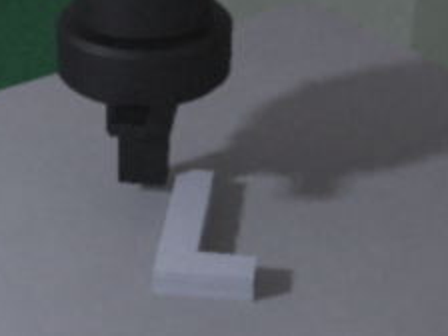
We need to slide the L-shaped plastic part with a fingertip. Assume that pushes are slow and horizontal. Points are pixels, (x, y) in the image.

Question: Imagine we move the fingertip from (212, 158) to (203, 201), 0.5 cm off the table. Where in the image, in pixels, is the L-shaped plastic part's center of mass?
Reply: (193, 239)

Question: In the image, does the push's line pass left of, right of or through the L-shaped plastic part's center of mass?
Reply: Through it

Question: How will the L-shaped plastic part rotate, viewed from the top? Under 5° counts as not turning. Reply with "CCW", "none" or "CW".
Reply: none
